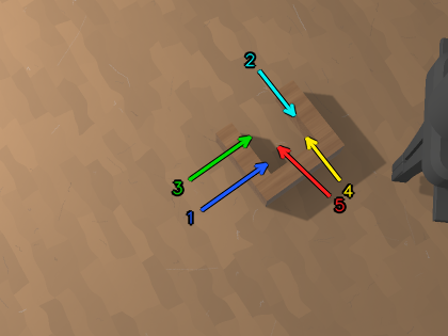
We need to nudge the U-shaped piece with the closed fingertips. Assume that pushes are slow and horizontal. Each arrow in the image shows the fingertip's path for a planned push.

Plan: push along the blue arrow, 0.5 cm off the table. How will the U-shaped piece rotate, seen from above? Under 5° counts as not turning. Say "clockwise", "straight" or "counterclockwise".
straight
